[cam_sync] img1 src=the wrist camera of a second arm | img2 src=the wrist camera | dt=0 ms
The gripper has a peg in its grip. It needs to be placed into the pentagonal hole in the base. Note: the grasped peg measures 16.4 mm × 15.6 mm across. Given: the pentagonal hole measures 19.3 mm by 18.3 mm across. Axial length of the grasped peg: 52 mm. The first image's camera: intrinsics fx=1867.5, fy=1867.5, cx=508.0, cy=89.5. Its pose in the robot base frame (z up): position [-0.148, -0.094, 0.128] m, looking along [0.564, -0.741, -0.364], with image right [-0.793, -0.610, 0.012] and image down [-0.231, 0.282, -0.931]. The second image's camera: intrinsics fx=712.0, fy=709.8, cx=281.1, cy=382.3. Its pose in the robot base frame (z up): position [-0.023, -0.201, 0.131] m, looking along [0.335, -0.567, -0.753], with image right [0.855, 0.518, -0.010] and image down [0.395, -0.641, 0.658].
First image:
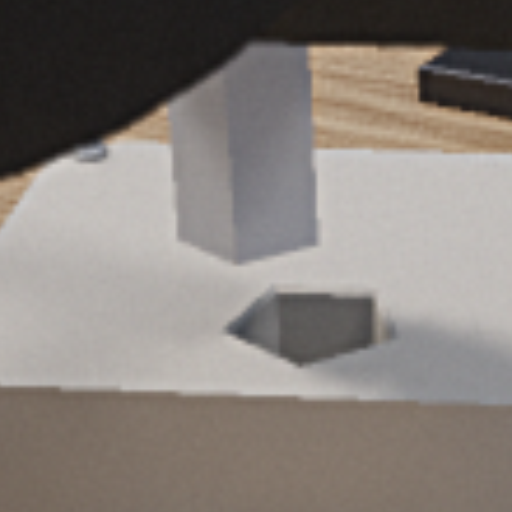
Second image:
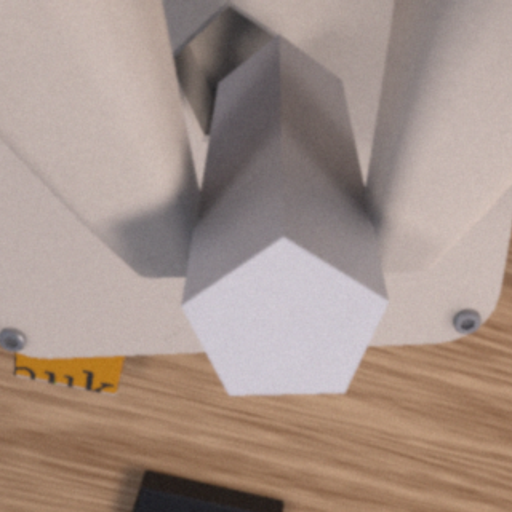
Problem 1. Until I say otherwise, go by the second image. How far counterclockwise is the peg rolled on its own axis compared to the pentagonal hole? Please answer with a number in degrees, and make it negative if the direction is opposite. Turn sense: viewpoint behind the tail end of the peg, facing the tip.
-2
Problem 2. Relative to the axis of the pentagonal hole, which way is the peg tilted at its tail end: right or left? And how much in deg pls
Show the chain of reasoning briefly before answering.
Tip at (280, 101)
50 mm back along its center line: (285, 319)
If it were straight, that would be at (274, 318)
The difference has a component of 11.1 px right
At about 12.02 px/mm, that's 11.1 / 12.02 = 0.9 mm
Its tail end leans asin(0.9 / 50) = 1° that way, so its tip points left
Final answer: right, 1 deg
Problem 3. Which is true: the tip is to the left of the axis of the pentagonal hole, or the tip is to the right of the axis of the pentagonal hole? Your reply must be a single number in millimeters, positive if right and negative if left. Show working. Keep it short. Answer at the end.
Tip at (280, 101), pentagonal hole at (236, 81)
Gap along the axis ≈ 11.7 mm
Pushed straight in, it lands at (281, 73)
Its miss has a component of 44.2 px right
Scale that way ≈ 6.74 px/mm
Offset = 44.2 / 6.74 = 6.6 mm
Final answer: 6.6
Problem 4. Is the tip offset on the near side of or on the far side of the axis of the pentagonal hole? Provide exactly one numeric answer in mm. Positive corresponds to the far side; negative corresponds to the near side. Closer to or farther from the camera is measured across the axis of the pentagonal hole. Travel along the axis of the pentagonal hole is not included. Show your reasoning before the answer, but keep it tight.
The second image: tip at (280, 101), pentagonal hole at (236, 81)
The first image: tip at (253, 232), pentagonal hole at (315, 320)
Let g be the gap along the axis, d the offset away from the second image's camera, and s the offset to the right in the second image
s ≈ 6.5 mm
In the second image it looks 1.3 mm out along the axis: 0.32 g + 0.94 d - 0.08 s = 1.3
In the first image it looks 10.4 mm out along the axis: 0.88 g + 0.45 d + 0.16 s = 10.4
Solving: g = 11.7 mm, d = -2.0 mm
Final answer: -2.0
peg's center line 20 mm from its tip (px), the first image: (243, 71)
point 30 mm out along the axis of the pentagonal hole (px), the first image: (308, 84)
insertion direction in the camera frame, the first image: [-0.01, 0.93, 0.36]
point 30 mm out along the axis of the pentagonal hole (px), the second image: (221, 167)
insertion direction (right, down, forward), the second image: [0.01, -0.66, 0.75]
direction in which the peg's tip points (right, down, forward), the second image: [-0.01, -0.66, 0.75]
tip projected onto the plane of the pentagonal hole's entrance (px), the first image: (257, 321)
